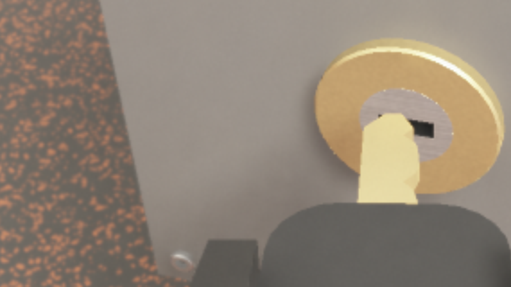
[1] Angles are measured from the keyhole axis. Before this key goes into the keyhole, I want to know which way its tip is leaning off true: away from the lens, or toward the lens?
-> Away from the lens

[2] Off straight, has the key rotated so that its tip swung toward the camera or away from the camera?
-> Away from the camera

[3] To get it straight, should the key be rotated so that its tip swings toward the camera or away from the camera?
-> Toward the camera

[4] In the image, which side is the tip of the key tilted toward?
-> Left

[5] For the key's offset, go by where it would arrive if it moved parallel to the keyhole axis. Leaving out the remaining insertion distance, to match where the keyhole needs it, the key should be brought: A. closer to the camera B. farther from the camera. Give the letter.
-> B

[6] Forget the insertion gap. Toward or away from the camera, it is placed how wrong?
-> Too much toward the camera
